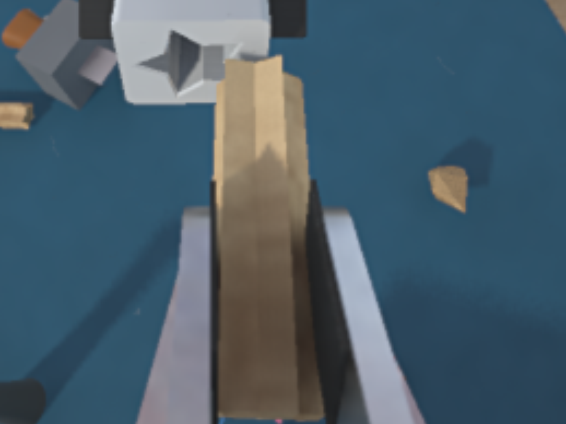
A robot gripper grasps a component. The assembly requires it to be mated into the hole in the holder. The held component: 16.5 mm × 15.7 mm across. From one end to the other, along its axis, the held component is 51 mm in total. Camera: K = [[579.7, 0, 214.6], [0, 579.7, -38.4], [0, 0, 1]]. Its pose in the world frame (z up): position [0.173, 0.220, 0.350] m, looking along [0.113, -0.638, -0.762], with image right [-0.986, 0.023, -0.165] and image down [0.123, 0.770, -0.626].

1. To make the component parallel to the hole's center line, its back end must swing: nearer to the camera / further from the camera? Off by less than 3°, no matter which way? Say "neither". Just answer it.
nearer
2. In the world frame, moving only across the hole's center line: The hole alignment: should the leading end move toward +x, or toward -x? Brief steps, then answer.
Move to the right ≈ -12.2 mm, along [-0.99, 0.01, -0.14]
Move further from the camera ≈ -0.9 mm, along [0.14, 0.09, -0.99]
x: -12.2 × -0.99 + -0.9 × 0.14 = 12.0 mm
Answer: +x
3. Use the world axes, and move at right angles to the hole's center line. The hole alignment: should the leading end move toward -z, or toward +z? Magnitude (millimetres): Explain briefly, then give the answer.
Move to the right ≈ -12.2 mm, along [-0.99, 0.01, -0.14]
Move further from the camera ≈ -0.9 mm, along [0.14, 0.09, -0.99]
z: -12.2 × -0.14 + -0.9 × -0.99 = 2.6 mm
Answer: +z, 2.6 mm
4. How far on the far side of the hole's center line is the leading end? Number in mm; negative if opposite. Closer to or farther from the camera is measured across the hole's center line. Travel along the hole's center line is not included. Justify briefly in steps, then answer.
Leading end at (257, 72), hole at (192, 65)
Gap along the axis ≈ 1.4 mm
Pushed straight in, it lands at (256, 66)
Its miss has a component of 2.6 px further from the camera
Scale that way ≈ 3.04 px/mm
Offset = 2.6 / 3.04 = 0.9 mm
Answer: 0.9
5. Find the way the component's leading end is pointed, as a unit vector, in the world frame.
[-0.05, -1.00, 0.00]
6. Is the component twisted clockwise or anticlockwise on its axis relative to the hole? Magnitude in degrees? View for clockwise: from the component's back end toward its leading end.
anticlockwise, 27°
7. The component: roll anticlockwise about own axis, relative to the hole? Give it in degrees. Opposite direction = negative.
27
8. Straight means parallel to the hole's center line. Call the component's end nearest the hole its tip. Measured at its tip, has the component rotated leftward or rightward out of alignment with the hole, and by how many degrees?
Rightward, 2°
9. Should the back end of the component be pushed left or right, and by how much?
Right, 2°
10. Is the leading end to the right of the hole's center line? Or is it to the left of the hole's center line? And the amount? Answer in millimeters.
right, 12.2 mm
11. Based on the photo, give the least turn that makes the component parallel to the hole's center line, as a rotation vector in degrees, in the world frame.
[6, 0, 3]
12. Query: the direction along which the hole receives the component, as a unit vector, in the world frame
[0.00, -1.00, -0.09]
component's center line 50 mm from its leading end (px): (263, 405)
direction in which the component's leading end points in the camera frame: [0.03, -0.78, 0.63]
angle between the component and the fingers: 24°
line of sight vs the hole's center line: 55°
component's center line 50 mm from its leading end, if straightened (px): (280, 401)
